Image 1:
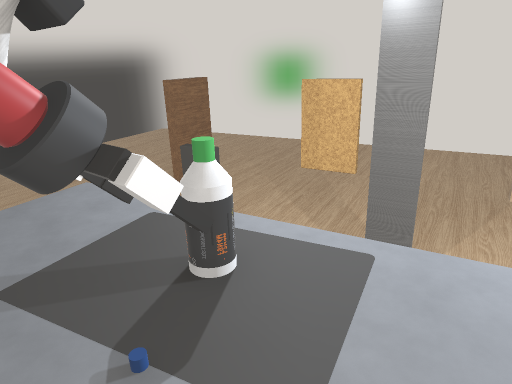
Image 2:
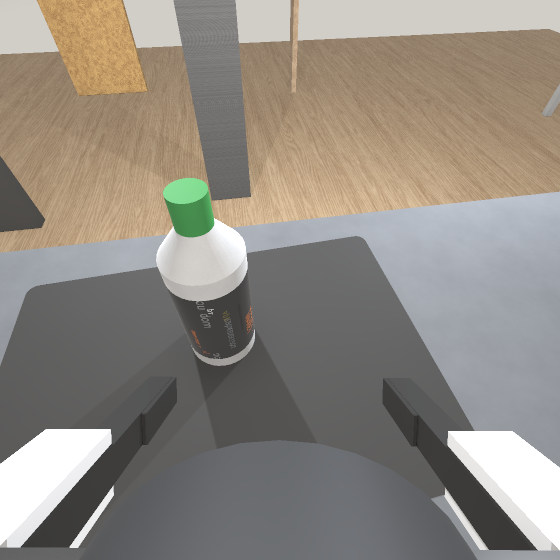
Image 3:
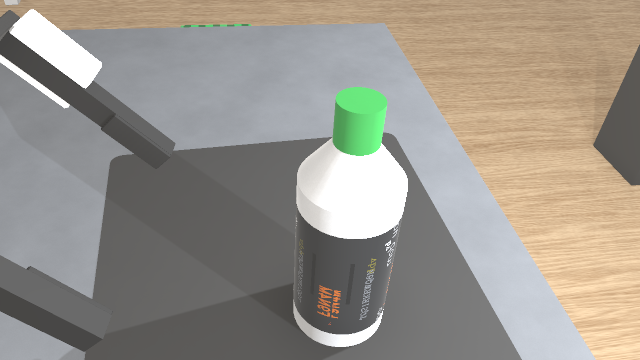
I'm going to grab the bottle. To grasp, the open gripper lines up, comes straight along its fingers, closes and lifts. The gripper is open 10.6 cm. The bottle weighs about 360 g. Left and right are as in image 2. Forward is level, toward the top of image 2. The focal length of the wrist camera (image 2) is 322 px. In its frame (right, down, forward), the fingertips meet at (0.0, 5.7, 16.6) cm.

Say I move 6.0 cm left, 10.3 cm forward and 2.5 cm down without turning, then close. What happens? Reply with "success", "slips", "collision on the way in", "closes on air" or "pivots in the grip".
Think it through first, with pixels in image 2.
Open fingertips: (135, 272) and (270, 272)
Their height above the table: 11.2 cm
Way in: clear.
The fingers overlap it by 3.0 cm from their tips.
Width at the pads: 6.6 cm
Once gripped, the pads press on it about 5° from head-on.
Weight: about 360 g
Center of mass: (212, 293)
The pads can hold that.
Answer: success
